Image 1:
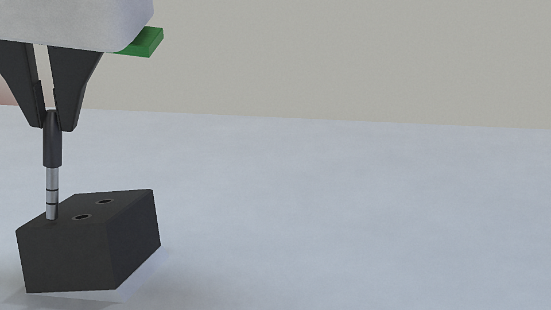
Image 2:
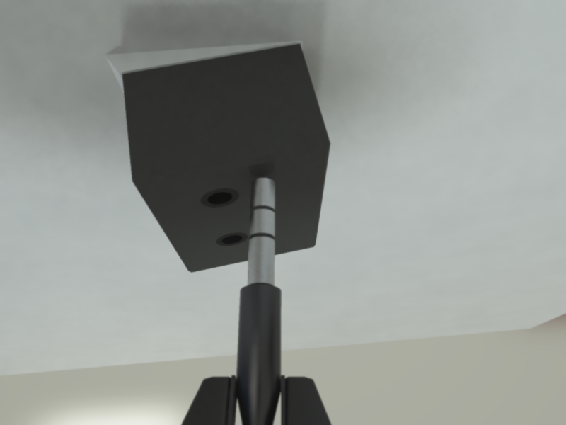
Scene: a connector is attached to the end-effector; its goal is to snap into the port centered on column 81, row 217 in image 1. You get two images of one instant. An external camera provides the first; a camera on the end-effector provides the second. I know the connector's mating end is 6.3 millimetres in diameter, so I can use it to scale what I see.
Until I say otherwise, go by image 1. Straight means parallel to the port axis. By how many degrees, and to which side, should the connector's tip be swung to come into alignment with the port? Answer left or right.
9.2 degrees, right
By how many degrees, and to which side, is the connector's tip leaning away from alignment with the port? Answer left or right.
9.2 degrees, left
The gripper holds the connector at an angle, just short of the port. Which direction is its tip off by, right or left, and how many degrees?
Left, 9.2 degrees
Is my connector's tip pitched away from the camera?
Yes.
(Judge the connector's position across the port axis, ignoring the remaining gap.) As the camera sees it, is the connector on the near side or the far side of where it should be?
the near side
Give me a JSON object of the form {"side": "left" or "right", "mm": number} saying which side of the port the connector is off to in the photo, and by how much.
{"side": "left", "mm": 15.2}
